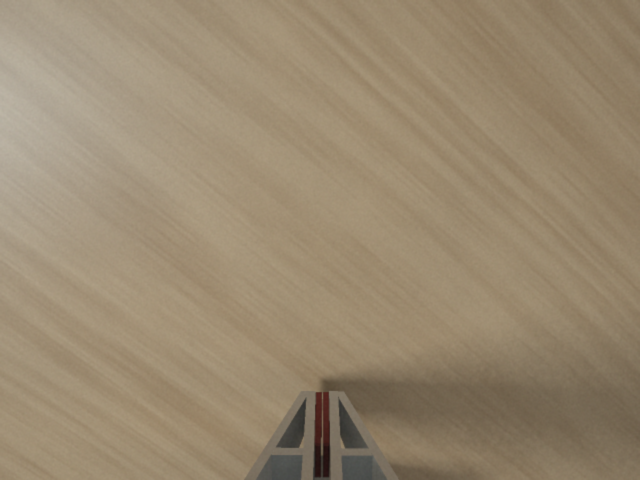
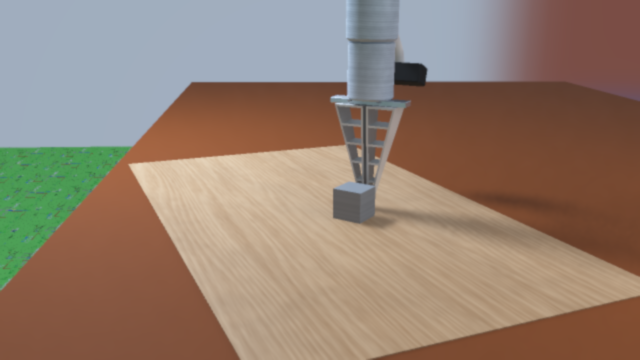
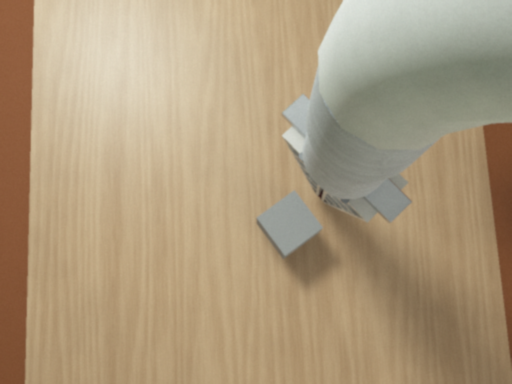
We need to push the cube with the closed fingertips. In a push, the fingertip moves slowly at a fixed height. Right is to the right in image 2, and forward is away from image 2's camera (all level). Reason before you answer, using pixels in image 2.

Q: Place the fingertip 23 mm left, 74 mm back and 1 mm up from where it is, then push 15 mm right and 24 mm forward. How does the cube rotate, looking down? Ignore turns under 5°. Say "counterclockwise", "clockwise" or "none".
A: Center of mass: (354, 202)
Path: (350, 222) to (363, 215)
Looking along the push, its line passes 17 mm right of the center of mass.
Pushing on the right turns it counterclockwise.
Answer: counterclockwise
